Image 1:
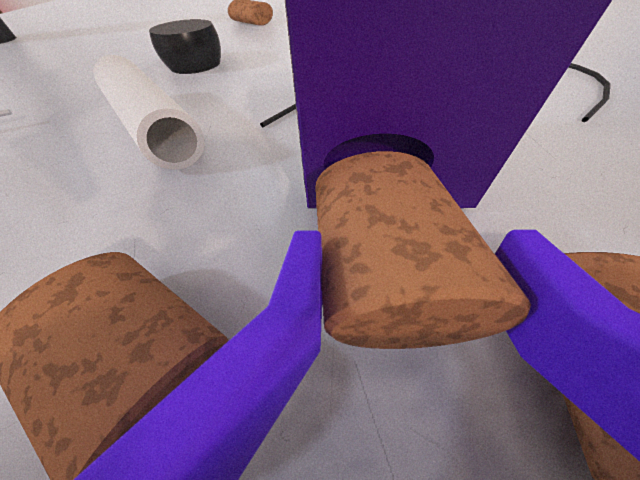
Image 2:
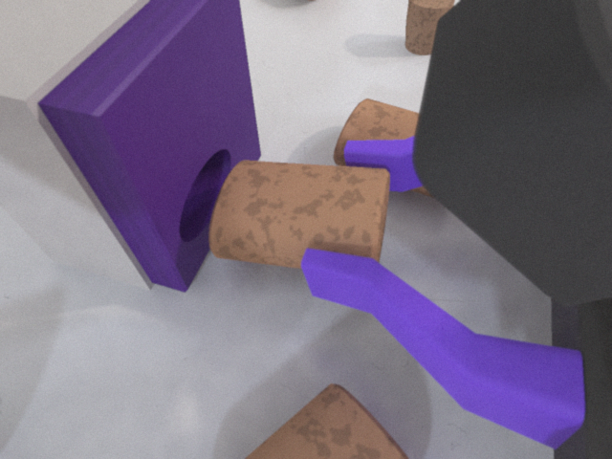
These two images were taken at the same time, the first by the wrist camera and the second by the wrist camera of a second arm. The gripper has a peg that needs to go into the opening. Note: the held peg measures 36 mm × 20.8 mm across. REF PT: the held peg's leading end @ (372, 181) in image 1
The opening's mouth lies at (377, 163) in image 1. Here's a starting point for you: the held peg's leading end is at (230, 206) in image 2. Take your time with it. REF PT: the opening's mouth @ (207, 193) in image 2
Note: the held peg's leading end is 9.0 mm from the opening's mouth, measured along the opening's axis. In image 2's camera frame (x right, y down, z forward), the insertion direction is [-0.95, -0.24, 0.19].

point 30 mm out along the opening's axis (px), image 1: (391, 233)
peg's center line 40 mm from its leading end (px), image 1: (413, 291)
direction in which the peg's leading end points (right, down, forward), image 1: [-0.05, -0.70, 0.71]
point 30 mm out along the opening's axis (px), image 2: (296, 215)
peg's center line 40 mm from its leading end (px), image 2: (357, 218)
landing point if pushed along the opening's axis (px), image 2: (204, 200)
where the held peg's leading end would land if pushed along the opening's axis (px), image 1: (370, 164)
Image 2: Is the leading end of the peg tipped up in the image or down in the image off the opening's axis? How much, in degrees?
down, 8 degrees
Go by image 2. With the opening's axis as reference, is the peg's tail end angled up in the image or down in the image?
up
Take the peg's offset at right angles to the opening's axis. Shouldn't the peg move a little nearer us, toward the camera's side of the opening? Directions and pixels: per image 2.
No
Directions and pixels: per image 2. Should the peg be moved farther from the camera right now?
Yes
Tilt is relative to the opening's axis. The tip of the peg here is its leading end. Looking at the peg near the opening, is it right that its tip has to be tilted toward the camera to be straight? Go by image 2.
Yes
